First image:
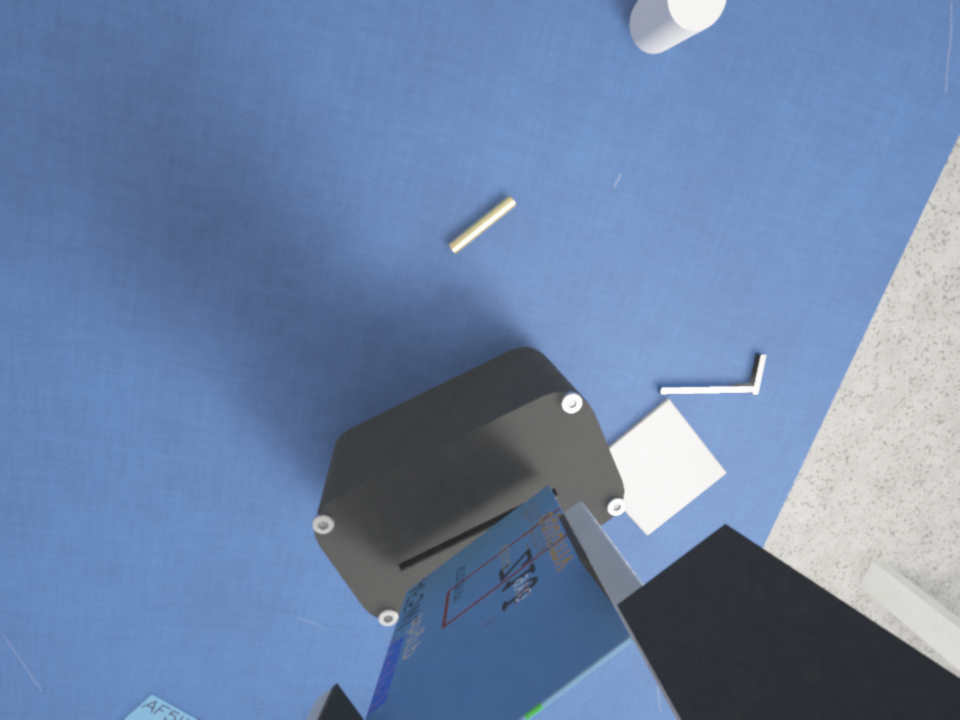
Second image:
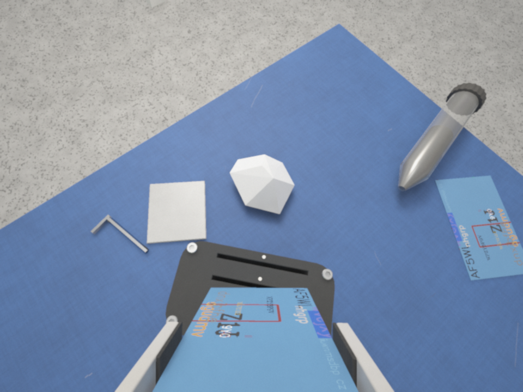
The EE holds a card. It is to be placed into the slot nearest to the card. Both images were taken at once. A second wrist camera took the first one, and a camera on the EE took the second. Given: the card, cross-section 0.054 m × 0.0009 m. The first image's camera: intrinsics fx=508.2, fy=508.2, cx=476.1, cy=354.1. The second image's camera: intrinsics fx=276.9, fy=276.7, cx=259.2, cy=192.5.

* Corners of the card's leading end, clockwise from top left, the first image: (410, 587), (544, 487), (545, 489), (412, 590)
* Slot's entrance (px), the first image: (477, 529)
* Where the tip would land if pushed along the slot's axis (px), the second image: (258, 288)
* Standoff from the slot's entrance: 5.8 mm
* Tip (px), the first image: (478, 538)
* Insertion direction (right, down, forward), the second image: [-0.06, 0.35, 0.93]
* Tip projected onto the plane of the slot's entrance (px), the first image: (475, 527)
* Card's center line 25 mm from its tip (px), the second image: (258, 306)
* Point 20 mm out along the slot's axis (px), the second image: (260, 285)
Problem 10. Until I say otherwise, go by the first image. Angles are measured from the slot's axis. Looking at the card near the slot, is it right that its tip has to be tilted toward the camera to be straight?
Yes
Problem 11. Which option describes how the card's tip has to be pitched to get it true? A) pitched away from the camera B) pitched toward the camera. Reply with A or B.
B
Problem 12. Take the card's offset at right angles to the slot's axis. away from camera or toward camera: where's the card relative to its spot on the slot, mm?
toward camera, 1.2 mm
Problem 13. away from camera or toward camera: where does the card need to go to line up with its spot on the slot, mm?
away from camera, 1.2 mm
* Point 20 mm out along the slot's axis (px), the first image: (487, 574)
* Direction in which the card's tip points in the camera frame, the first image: [0.01, 0.01, 1.00]
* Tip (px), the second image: (258, 288)
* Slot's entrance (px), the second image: (258, 286)
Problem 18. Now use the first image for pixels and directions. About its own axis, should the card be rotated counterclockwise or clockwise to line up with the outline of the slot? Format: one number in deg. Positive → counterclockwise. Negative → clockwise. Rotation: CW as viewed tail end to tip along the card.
-10.8
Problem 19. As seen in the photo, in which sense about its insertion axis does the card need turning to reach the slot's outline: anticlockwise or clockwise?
clockwise
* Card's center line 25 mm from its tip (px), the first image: (477, 572)
